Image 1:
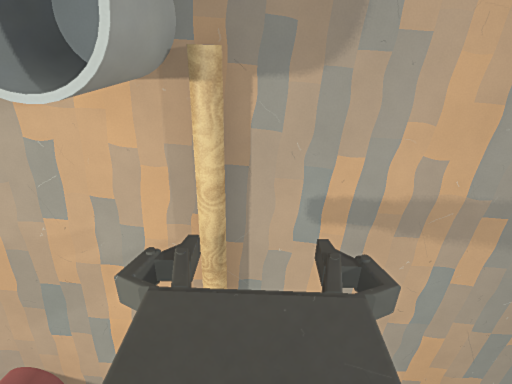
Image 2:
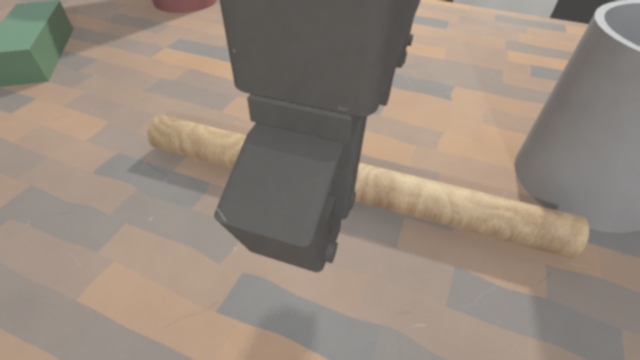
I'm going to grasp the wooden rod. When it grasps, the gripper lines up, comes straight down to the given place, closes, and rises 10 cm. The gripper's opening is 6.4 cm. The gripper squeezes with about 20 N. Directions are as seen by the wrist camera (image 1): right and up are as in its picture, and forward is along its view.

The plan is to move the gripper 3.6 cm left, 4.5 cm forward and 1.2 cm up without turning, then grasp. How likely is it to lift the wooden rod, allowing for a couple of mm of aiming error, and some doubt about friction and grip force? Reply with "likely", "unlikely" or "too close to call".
too close to call

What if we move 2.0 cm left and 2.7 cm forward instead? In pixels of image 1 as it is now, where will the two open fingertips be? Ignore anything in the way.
(177, 237) and (276, 240)

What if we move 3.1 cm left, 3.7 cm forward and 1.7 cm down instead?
(163, 259) and (258, 263)

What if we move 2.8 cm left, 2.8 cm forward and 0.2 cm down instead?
(165, 240) and (264, 243)

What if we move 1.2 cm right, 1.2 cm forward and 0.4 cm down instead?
(223, 248) and (331, 252)

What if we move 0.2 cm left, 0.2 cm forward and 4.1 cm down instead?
(196, 318) and (311, 322)

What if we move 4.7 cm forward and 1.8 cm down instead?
(212, 258) and (302, 261)

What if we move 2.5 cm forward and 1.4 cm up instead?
(207, 215) and (308, 219)
